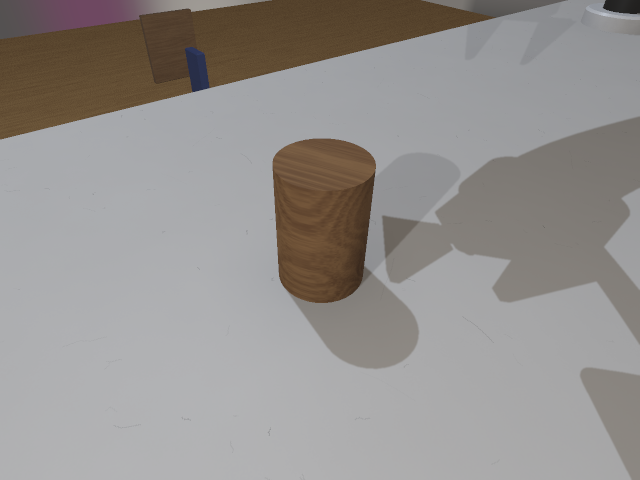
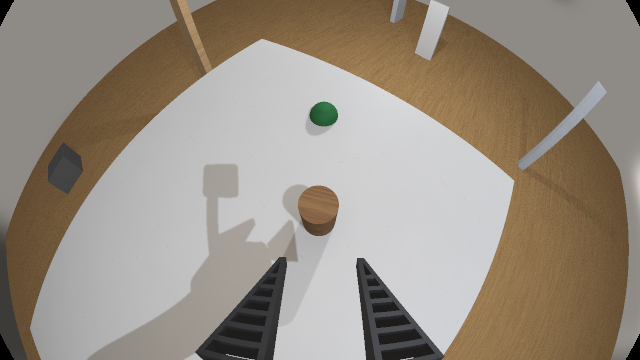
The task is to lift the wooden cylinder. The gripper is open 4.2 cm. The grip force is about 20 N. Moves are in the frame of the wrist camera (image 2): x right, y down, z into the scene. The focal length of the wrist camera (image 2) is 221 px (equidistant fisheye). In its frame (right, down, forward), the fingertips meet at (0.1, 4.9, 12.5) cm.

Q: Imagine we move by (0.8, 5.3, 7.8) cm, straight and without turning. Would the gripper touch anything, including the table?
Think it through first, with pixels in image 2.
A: Path of the gripper's tip: (321, 262) to (329, 283)
Height above the table: 13.6 cm to 4.3 cm
Nothing is in the way.
Answer: No.
